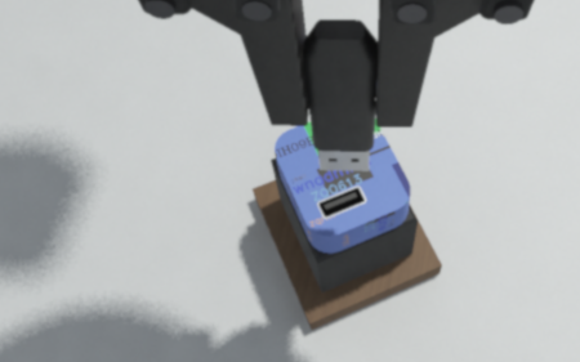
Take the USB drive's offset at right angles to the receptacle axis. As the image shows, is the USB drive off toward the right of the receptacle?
Yes
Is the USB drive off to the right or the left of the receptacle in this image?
The right
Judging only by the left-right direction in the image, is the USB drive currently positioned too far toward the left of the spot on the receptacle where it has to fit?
No
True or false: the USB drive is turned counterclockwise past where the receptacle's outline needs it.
False
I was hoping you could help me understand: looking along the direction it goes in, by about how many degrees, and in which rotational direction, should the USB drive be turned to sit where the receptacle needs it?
25° counterclockwise
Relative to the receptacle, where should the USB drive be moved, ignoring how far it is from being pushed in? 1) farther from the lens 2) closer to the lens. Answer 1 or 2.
1
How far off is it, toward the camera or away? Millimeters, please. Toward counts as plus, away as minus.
+3.1 mm
